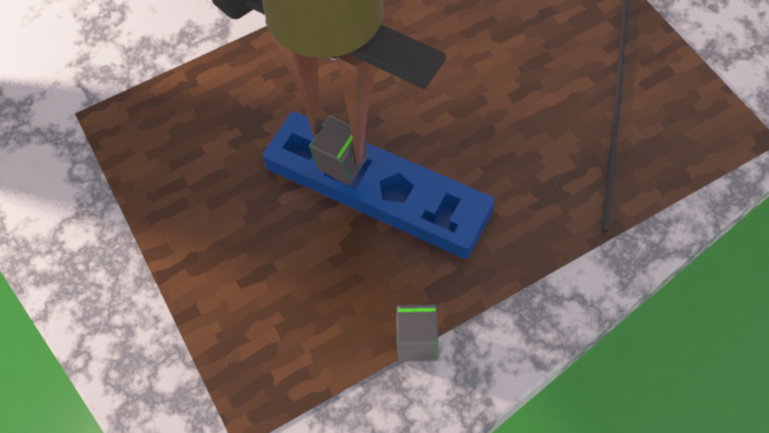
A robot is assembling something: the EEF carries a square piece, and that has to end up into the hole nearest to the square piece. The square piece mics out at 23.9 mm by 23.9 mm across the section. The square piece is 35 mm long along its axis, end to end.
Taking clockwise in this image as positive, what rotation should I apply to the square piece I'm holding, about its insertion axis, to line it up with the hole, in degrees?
-3°
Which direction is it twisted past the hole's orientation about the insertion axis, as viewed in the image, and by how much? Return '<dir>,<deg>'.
clockwise,3
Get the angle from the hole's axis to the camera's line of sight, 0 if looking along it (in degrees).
31°
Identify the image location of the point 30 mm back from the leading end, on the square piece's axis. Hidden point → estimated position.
[336, 141]
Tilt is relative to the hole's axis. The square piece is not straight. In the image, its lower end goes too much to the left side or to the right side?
right
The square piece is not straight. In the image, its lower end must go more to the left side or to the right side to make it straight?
left
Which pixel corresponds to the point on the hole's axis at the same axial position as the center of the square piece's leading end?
[345, 150]
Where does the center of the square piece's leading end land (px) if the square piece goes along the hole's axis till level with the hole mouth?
[346, 180]
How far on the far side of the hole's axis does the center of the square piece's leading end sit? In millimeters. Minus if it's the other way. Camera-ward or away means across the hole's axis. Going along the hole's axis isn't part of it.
-9.8
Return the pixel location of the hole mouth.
[347, 167]
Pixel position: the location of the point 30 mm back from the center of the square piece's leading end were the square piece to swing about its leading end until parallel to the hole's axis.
[339, 138]
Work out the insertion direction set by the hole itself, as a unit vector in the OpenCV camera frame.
[0.04, 0.46, 0.89]
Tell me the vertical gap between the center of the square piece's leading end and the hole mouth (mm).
21.5 mm
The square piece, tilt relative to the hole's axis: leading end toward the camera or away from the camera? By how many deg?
away, 3°
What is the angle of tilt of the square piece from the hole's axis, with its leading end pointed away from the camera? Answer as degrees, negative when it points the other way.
+3
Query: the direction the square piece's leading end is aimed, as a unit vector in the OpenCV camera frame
[0.10, 0.40, 0.91]
